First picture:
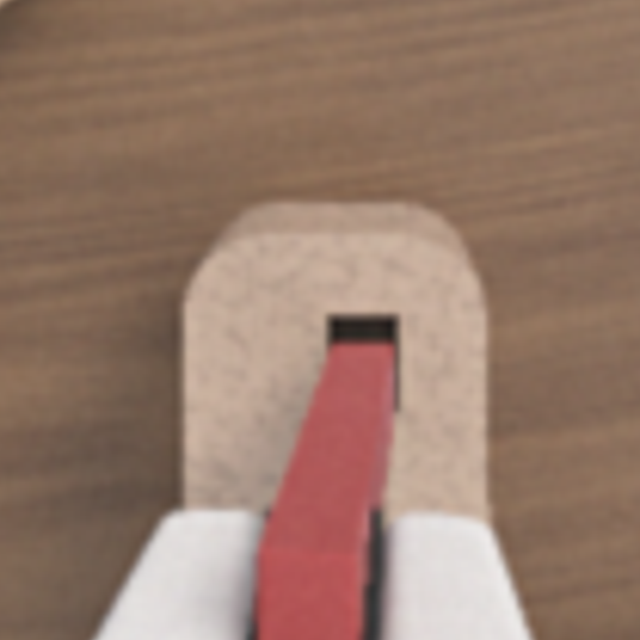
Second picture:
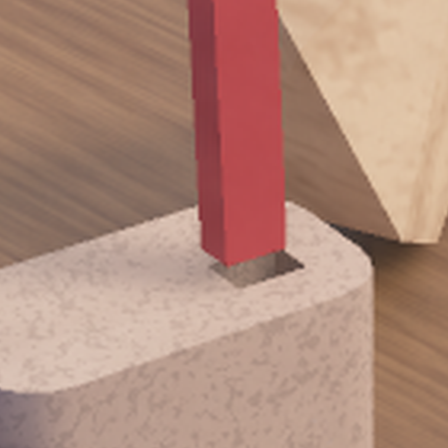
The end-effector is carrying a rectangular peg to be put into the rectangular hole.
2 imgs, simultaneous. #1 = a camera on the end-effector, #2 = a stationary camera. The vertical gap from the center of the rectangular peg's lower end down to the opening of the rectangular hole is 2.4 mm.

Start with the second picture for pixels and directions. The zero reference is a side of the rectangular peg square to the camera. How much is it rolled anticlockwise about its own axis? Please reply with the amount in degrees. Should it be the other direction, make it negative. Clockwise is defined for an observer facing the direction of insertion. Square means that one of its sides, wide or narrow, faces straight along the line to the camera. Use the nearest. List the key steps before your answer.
Across its tip, its midline runs from (213, 260) to (274, 240)
Square to the camera, that would run from (208, 251) to (279, 248)
So it's rolled about 31° anticlockwise
Final answer: 31
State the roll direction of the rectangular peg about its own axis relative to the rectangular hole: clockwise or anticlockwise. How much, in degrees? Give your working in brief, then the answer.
Across its tip, its midline runs from (213, 260) to (274, 240)
Matched to the rectangular hole, that would run from (213, 260) to (273, 240)
So it's rolled about 0°
Final answer: 0°
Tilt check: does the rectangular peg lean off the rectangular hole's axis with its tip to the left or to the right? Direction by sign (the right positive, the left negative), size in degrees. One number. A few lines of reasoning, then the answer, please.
Tip at (244, 250)
20 mm back along its center line: (235, 74)
If it were straight, that would be at (239, 76)
The difference has a component of 3.8 px to the left
At about 9.98 px/mm, that's 3.8 / 9.98 = 0.4 mm
Its rear end leans asin(0.4 / 20) = 1° that way, so its tip points to the right
Final answer: 1
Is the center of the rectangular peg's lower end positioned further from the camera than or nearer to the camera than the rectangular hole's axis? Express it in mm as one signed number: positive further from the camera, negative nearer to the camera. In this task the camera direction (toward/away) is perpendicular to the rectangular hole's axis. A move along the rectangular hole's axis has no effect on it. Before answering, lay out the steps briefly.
Tip at (244, 250), rectangular hole at (257, 266)
Gap along the axis ≈ 2.4 mm
Pushed straight in, it lands at (244, 270)
Its miss has a component of 4.0 px nearer to the camera
Scale that way ≈ 4.74 px/mm
Offset = 4.0 / 4.74 = 0.8 mm
Final answer: -0.8
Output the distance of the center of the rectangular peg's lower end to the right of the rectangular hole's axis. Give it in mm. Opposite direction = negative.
-1.3
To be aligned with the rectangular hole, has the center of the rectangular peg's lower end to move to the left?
no
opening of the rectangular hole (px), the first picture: (362, 363)
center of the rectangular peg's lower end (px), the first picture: (363, 387)
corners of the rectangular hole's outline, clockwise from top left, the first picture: (325, 314), (399, 314), (400, 412), (326, 412)
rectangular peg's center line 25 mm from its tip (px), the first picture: (348, 449)
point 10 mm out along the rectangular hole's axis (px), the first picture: (362, 385)
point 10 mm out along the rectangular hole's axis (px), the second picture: (255, 181)
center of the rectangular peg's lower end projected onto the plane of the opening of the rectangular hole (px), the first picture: (363, 381)
